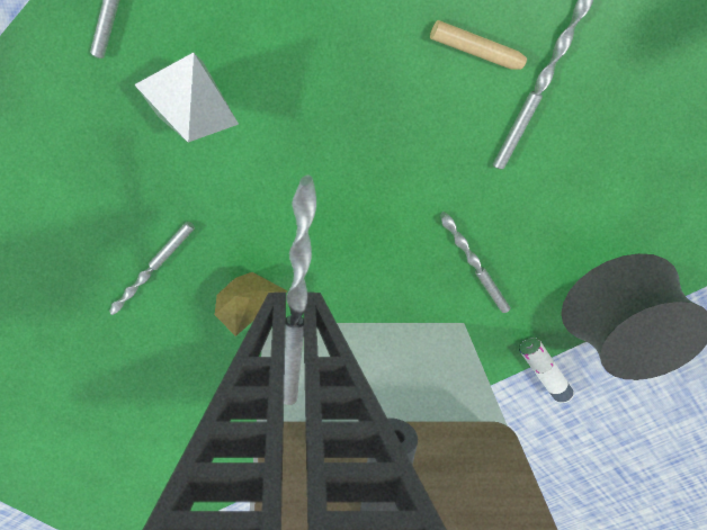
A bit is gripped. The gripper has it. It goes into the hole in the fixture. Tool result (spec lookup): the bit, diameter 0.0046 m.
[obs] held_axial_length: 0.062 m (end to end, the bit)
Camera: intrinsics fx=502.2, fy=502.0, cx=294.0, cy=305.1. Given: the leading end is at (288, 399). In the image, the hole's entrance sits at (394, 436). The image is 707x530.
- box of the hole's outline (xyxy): [384, 428, 404, 444]
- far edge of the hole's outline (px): (394, 428)
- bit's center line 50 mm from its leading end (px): (301, 235)
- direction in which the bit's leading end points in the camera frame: [-0.06, 0.76, 0.64]
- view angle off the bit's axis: 39°
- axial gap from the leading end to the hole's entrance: 8.2 mm
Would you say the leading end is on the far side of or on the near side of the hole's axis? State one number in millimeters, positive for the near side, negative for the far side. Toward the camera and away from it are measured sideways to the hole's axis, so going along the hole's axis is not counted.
-1.4
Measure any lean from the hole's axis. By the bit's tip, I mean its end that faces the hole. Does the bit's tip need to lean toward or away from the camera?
It needs to lean toward the camera.
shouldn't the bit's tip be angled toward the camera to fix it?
yes
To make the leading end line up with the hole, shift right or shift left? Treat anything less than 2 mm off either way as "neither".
right
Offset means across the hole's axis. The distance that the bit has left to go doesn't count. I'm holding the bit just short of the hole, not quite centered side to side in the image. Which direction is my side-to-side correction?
Rightward.
